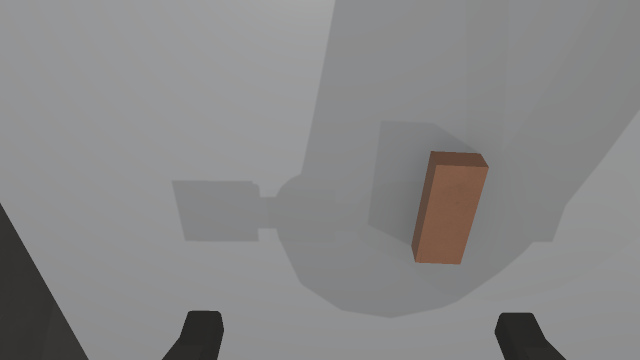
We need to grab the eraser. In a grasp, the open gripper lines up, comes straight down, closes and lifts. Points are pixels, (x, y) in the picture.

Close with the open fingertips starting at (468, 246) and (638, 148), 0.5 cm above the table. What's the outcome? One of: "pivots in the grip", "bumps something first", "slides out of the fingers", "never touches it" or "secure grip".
bumps something first
